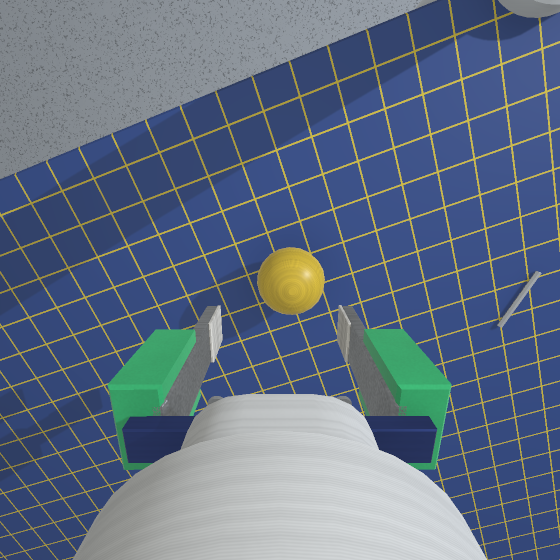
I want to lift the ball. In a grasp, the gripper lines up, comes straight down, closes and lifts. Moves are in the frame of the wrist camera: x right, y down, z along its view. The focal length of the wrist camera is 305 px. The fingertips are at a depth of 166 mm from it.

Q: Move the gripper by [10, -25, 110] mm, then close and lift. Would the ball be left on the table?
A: No.

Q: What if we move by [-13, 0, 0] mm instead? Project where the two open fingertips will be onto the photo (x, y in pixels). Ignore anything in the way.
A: [198, 322] and [314, 322]

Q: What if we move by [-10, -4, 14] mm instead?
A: [209, 312] and [316, 312]

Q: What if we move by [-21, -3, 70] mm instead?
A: [211, 305] and [292, 305]

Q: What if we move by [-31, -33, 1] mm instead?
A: [164, 261] and [279, 261]
